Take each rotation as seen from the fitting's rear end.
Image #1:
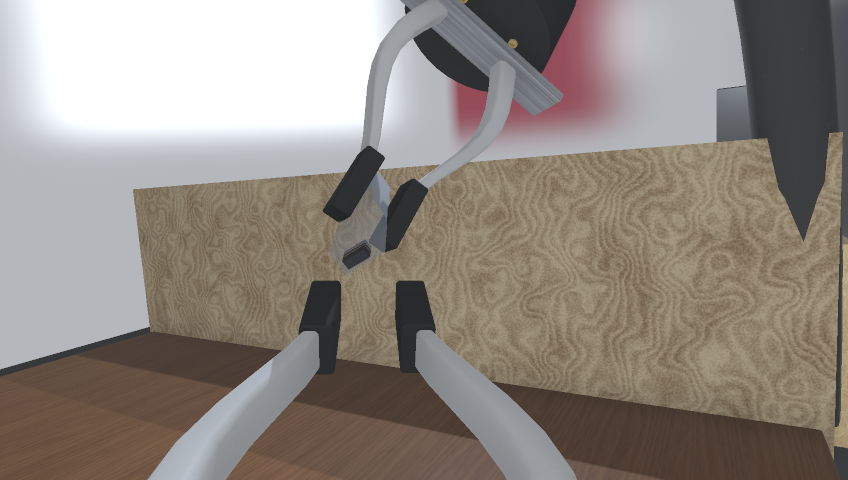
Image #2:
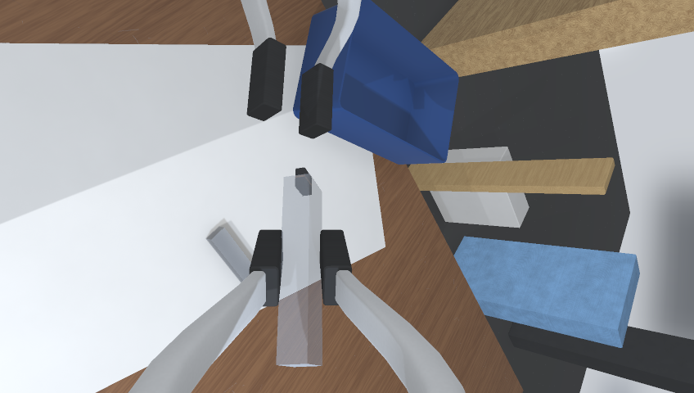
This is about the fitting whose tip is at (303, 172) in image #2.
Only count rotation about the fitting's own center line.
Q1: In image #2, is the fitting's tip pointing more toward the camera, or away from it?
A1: Away

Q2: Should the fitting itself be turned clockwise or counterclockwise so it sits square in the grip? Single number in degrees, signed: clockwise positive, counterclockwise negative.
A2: +19

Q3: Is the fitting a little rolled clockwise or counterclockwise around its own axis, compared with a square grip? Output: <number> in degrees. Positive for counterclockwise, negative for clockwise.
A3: +19
